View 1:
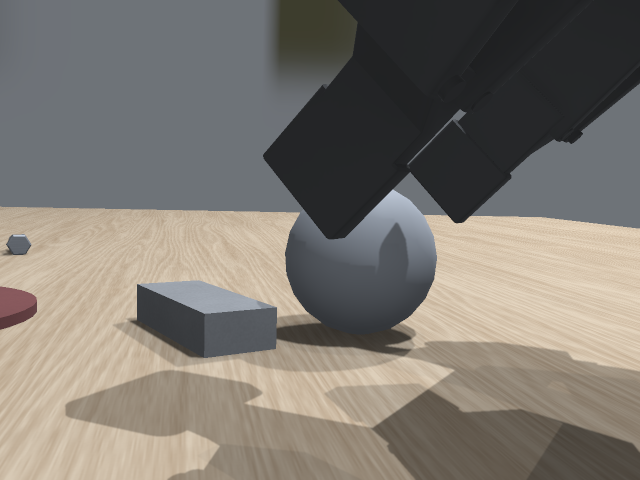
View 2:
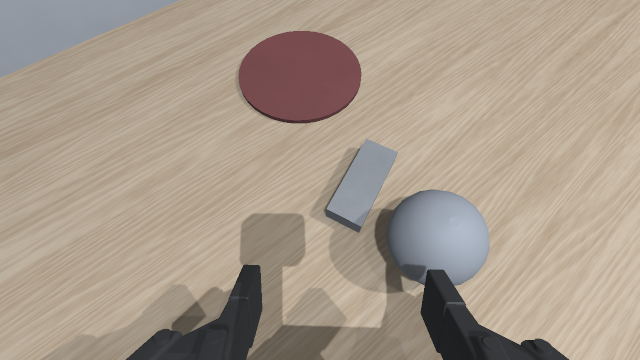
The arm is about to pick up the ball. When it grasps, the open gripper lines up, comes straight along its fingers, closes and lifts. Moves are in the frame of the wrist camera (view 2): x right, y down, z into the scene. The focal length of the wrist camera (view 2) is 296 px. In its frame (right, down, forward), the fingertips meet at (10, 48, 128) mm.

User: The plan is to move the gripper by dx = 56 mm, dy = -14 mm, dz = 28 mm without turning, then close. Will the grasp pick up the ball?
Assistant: Yes.
